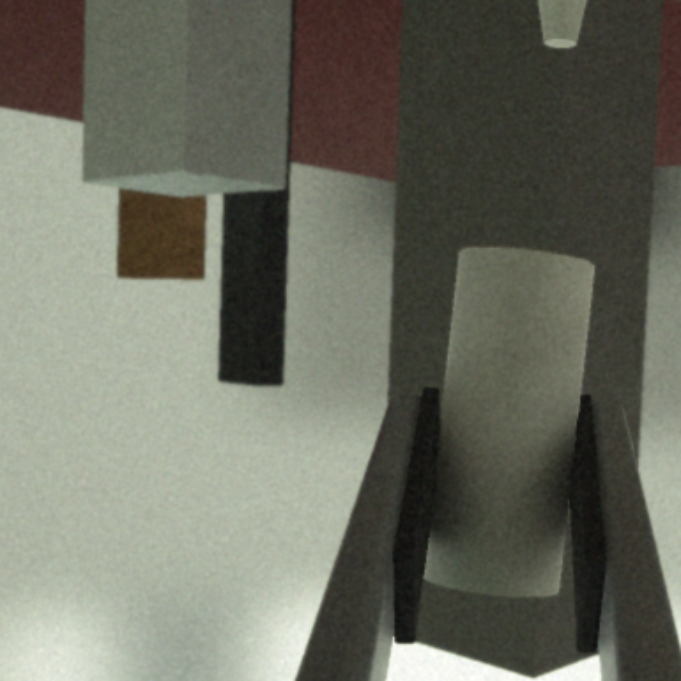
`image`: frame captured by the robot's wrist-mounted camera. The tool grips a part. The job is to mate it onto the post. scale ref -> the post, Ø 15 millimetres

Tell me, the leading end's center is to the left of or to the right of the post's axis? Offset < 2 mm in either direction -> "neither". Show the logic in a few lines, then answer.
Leading end at (527, 258), post at (560, 43)
Gap along the axis ≈ 29.6 mm
Pushed straight on, it lands at (536, 45)
Its miss has a component of 23.1 px left
Scale that way ≈ 7.17 px/mm
Offset = 23.1 / 7.17 = 3.2 mm
Final answer: left

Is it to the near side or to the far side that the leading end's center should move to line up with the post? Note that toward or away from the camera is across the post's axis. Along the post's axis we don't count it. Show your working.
Leading end at (527, 258), post at (560, 43)
Gap along the axis ≈ 29.6 mm
Pushed straight on, it lands at (536, 45)
Its miss has a component of 3.4 px to the far side
Scale that way ≈ 1.93 px/mm
Offset = 3.4 / 1.93 = 1.8 mm
Final answer: near side

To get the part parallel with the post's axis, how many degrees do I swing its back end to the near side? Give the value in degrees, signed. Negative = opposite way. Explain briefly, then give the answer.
Leading end at (527, 258)
30 mm back along its center line: (503, 468)
If it were straight, that would be at (517, 467)
The difference has a component of 2.1 px to the near side
At about 0.93 px/mm, that's 2.1 / 0.93 = 2.3 mm
Its back end leans asin(2.3 / 30) = 4° that way, so its leading end points to the far side
Final answer: -4

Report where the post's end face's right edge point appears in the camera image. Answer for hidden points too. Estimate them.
(576, 44)

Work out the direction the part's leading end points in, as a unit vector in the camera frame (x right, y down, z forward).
[0.11, -0.99, 0.01]

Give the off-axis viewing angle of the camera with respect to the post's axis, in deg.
75

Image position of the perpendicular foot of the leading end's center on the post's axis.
(550, 258)
